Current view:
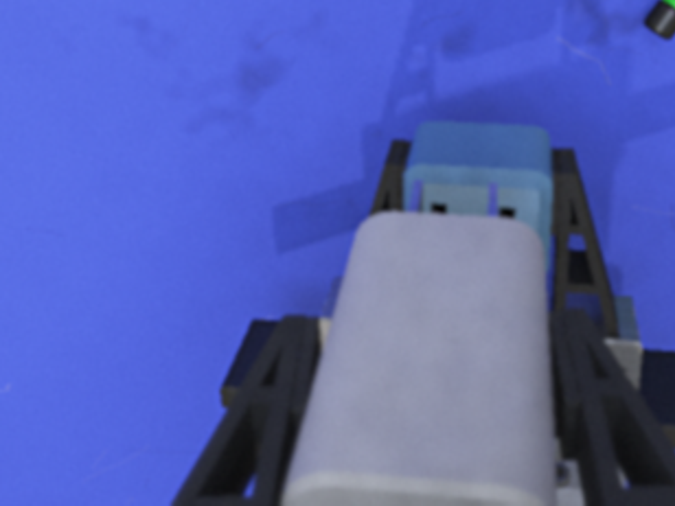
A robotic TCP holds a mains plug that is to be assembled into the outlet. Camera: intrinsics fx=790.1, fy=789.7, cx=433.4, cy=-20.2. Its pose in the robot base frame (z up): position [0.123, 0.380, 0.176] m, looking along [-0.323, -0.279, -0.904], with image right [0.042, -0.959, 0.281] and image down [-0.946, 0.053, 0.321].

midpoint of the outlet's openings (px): [472, 222]
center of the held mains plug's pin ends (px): [456, 195]
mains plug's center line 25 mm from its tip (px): [444, 304]
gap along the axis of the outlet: 9.2 mm
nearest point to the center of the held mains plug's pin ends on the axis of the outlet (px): [469, 256]
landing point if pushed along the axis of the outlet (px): [460, 163]
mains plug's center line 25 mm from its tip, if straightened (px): [440, 304]
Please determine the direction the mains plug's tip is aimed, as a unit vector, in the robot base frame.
[0.05, -0.37, -0.93]
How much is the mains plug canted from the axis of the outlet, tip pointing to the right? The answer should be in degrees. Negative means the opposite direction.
-1
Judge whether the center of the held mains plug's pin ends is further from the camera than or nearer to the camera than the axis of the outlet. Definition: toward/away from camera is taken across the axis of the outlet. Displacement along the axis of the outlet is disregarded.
nearer
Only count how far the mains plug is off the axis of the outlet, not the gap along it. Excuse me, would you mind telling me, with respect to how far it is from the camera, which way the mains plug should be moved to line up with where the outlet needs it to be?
Farther from the camera
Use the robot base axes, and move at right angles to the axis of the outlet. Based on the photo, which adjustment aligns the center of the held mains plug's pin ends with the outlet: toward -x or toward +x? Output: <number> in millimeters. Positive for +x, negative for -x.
-12.7
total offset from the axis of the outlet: 13.1 mm
